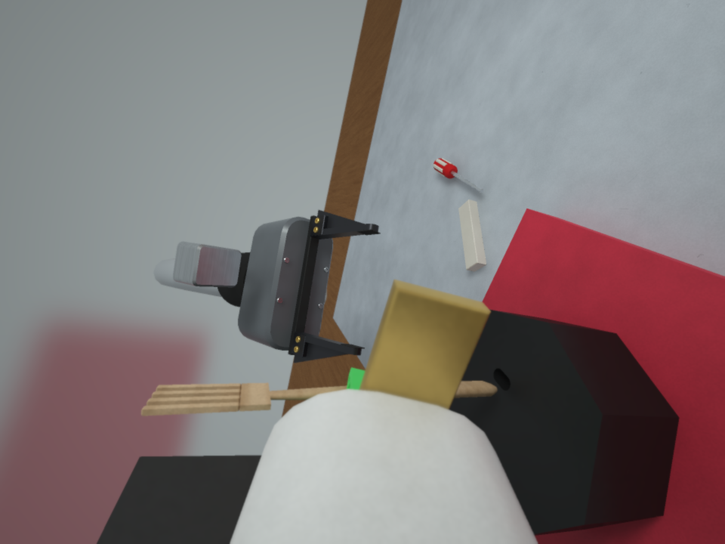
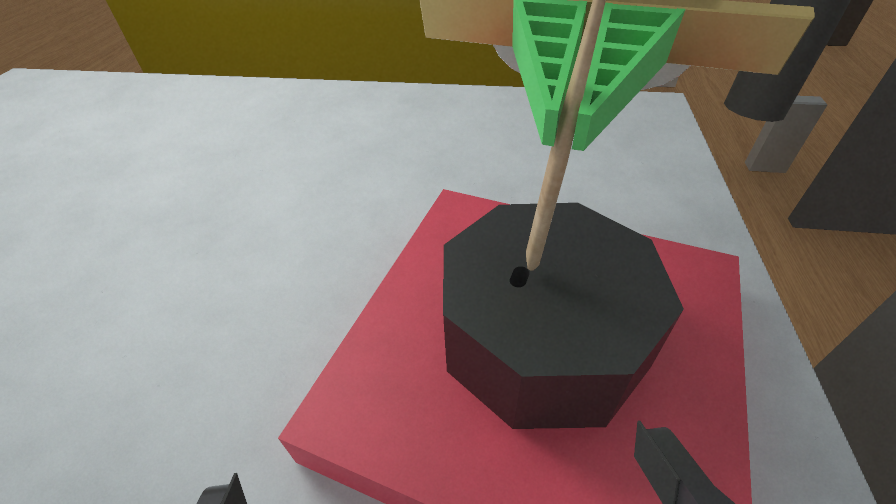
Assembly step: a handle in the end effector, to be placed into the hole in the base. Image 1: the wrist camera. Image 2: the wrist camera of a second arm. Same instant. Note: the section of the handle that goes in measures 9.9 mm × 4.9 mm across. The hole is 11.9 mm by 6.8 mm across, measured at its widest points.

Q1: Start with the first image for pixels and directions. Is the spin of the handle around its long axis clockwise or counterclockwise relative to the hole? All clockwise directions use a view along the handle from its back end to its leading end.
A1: counterclockwise
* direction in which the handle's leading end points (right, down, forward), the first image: [0.94, 0.09, 0.33]
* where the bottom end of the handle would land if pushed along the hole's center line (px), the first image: [502, 388]
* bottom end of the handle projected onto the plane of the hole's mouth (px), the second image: [529, 274]

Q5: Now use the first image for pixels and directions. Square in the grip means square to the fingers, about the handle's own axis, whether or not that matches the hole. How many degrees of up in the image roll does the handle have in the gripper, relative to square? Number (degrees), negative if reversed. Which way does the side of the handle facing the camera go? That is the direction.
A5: 17
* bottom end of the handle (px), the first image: [492, 388]
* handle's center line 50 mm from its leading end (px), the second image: [558, 159]
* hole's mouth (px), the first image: [501, 379]
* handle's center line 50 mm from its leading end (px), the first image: [396, 391]
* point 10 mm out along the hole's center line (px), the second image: [521, 259]

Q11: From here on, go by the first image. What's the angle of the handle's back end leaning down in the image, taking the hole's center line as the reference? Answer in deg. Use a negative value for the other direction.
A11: 4

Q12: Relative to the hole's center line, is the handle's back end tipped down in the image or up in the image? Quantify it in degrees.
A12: down, 4°
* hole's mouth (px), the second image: [519, 276]
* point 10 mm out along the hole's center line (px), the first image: [484, 377]
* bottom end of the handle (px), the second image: [530, 265]
